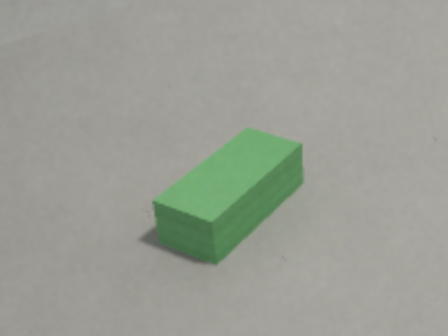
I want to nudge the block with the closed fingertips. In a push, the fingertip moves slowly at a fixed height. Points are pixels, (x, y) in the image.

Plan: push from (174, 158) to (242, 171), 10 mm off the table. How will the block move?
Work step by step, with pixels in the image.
In the image, it goes mostly right.
The center of mass is at (233, 191).
The push's line passes above the center of mass.
Pushing right, above the center of mass, turns it clockwise.
Answer: It slides, and turns clockwise by about 15° (seen from above).
